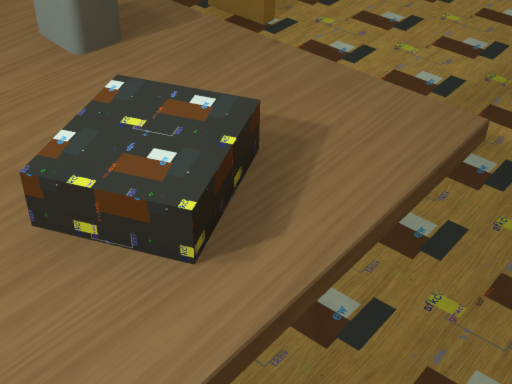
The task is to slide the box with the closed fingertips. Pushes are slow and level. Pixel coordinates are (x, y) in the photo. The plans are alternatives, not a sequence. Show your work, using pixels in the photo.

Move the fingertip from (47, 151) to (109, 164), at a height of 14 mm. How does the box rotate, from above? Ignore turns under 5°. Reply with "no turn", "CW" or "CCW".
Center of mass: (151, 159)
Looking along the push, its line passes 1 mm right of the center of mass.
That leaves almost no lever to turn it.
Answer: no turn

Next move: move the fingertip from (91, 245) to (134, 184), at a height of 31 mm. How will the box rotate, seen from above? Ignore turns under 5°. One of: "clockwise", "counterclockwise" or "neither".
Center of mass: (151, 159)
The line of the push goes through the center of mass.
That leaves almost no lever to turn it.
Answer: neither
